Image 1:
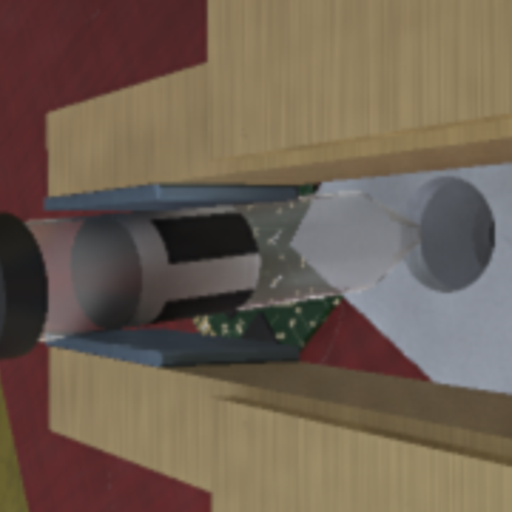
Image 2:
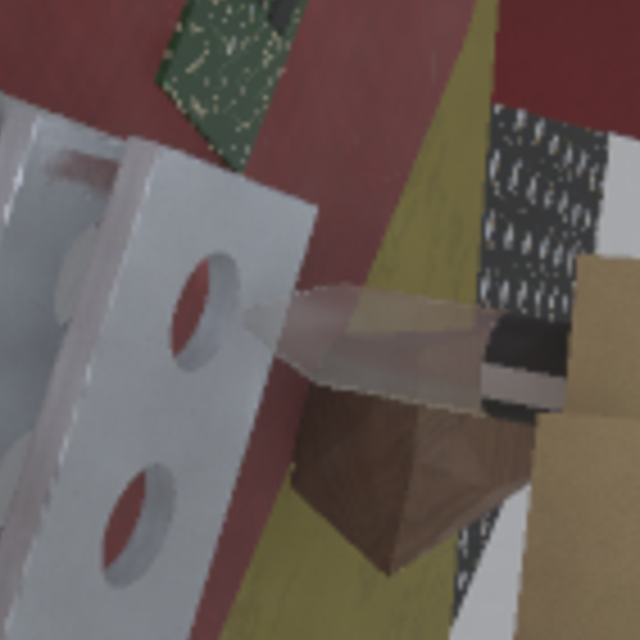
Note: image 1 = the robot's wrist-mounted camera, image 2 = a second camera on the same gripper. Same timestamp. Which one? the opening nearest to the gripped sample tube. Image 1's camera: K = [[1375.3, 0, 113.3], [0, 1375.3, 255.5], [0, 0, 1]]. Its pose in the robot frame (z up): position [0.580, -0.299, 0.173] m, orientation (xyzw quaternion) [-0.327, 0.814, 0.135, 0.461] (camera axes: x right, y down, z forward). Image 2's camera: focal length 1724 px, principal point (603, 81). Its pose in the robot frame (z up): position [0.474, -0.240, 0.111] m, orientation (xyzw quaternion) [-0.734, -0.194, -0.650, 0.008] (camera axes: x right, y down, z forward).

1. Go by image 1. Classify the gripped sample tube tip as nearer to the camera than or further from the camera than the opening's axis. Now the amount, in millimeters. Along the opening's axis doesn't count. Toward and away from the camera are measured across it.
further, 1.1 mm
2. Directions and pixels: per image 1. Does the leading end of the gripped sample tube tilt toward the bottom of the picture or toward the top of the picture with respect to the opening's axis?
up
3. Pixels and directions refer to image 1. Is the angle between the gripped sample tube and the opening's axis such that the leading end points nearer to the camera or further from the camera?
nearer
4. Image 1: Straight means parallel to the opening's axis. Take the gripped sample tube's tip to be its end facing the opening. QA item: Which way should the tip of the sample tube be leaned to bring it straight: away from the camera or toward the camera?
The tip should be leaned 2° away from the camera.
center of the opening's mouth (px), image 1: (445, 234)
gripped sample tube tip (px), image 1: (412, 234)
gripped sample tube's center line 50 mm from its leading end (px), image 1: (122, 270)
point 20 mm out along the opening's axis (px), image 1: (349, 234)
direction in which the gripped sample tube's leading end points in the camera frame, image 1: [0.78, -0.09, 0.62]
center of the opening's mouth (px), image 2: (206, 311)
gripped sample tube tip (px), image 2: (249, 318)
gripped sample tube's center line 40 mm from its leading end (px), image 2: (539, 371)
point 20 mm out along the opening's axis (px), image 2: (343, 351)
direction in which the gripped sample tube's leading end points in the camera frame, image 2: [-0.94, -0.12, 0.31]
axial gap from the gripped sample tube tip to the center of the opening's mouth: 5.7 mm
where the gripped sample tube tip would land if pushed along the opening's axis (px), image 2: (211, 307)
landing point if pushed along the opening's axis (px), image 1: (438, 234)
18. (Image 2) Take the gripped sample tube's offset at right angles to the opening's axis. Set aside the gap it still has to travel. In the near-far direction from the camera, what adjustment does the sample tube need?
Move it nearer the camera.
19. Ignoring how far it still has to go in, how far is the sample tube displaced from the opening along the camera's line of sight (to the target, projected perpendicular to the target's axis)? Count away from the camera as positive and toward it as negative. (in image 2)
+1.0 mm
